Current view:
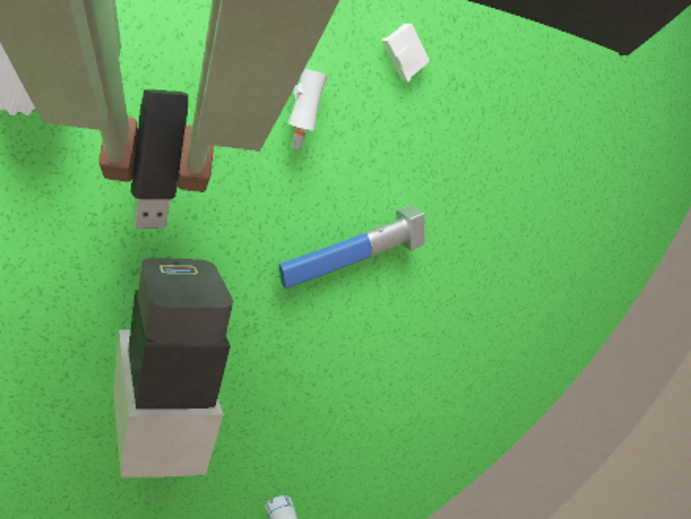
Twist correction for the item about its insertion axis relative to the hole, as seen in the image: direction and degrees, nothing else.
clockwise 10°

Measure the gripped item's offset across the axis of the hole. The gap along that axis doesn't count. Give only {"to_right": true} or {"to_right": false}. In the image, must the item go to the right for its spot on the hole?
{"to_right": true}

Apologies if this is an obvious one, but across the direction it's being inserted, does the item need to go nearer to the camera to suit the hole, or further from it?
further

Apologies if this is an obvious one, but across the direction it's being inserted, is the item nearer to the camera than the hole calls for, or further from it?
nearer

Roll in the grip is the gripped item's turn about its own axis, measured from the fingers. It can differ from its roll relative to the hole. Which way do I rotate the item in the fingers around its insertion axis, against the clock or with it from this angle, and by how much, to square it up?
With the clock, 22°

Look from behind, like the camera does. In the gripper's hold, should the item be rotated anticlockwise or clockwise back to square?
It should be rotated clockwise by 22 degrees.

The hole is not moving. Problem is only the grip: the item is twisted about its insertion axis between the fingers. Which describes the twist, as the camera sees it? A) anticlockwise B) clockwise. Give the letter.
A
